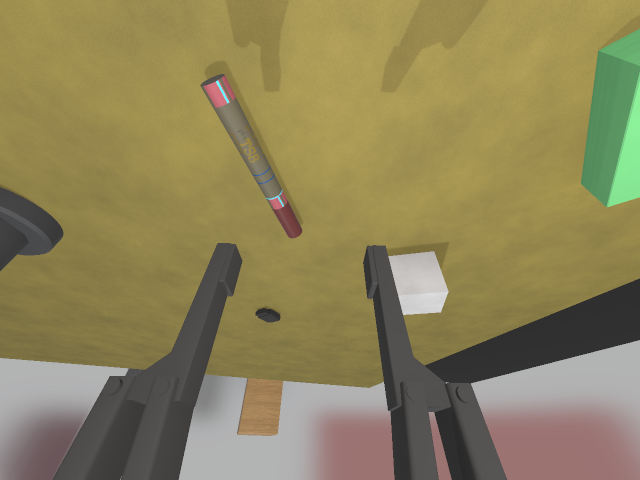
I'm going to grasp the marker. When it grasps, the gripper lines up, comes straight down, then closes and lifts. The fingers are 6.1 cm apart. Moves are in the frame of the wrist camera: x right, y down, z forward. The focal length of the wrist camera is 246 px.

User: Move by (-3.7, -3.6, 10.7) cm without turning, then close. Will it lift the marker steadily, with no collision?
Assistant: Yes.
